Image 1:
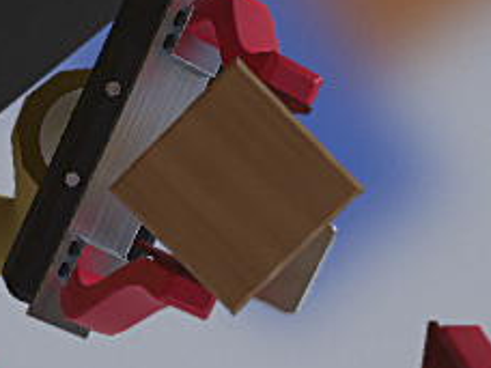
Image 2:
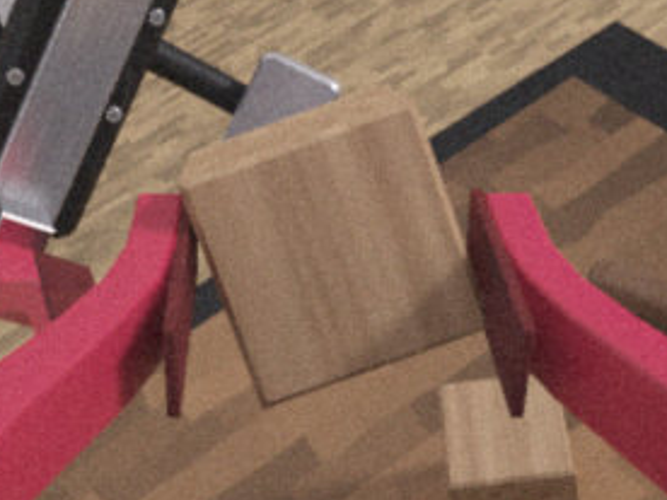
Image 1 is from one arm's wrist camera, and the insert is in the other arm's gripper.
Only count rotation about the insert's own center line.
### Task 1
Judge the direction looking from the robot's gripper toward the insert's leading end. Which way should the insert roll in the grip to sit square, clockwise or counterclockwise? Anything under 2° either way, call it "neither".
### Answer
clockwise
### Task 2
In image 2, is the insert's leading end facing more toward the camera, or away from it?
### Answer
away
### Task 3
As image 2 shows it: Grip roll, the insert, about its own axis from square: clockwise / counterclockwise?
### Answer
counterclockwise
